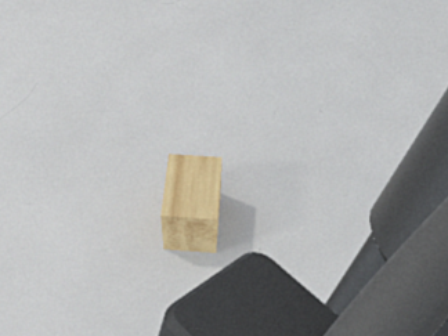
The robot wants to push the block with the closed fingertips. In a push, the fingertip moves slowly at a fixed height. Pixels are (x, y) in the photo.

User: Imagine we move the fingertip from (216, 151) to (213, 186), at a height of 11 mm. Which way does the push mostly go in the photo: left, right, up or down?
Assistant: down

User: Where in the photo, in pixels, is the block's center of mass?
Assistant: (192, 203)

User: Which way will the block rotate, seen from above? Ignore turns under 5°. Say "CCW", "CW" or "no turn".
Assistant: CW
